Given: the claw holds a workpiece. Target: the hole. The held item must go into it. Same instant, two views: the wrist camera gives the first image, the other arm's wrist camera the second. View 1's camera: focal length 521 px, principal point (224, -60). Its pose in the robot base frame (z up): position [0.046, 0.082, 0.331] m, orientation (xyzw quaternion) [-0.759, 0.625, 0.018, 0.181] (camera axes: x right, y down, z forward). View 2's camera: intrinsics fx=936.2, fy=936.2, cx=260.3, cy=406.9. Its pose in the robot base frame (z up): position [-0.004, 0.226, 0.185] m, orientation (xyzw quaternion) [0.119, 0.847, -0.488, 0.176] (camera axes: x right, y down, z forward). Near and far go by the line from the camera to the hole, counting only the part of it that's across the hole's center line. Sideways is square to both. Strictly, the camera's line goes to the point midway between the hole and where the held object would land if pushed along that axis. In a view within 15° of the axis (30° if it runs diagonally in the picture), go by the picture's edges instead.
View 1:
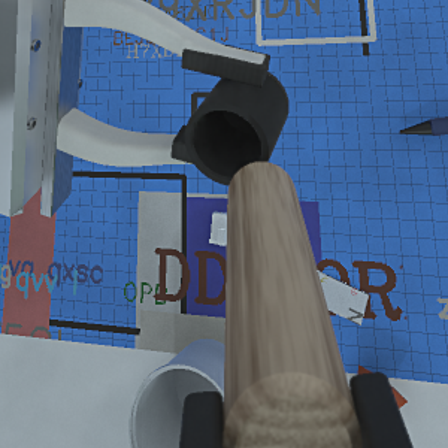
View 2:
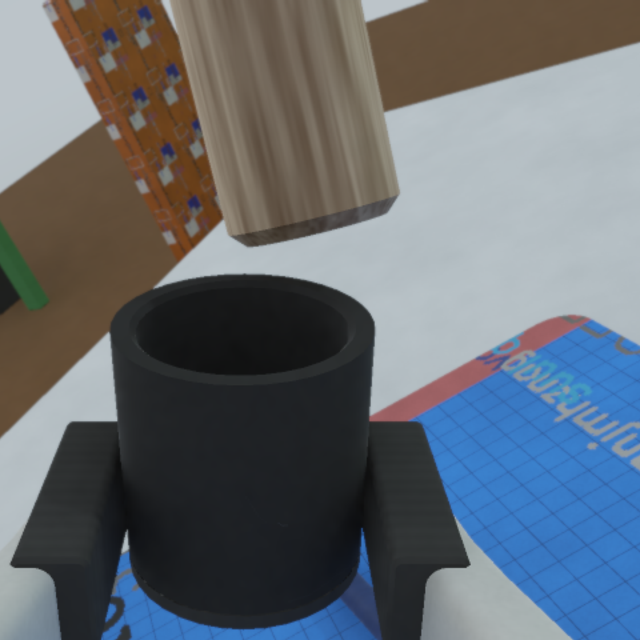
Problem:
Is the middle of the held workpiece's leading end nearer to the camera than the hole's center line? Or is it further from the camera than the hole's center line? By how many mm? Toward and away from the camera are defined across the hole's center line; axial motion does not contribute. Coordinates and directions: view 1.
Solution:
Further, 4.8 mm

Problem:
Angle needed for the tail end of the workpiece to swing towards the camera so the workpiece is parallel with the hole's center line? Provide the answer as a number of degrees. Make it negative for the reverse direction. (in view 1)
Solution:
-18

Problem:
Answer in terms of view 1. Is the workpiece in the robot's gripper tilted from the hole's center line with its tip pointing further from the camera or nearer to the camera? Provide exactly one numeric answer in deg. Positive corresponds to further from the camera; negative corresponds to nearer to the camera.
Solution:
18
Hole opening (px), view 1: (225, 145)
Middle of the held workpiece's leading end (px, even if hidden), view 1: (261, 193)
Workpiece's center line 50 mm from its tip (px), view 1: (273, 290)
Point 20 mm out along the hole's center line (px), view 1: (205, 179)
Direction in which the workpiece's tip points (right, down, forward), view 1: [0.02, 0.03, 1.00]
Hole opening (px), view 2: (242, 322)
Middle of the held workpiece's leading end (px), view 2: (316, 229)
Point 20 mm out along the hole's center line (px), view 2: (241, 153)
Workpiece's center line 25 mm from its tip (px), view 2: (271, 29)
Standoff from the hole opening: 6.0 mm
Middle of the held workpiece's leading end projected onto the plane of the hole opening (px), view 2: (315, 272)
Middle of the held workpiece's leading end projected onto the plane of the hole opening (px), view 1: (265, 182)

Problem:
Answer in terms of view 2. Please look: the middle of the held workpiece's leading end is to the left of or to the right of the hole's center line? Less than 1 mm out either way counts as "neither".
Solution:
Right

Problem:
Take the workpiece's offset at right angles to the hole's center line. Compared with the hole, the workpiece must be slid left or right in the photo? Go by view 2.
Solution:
Left
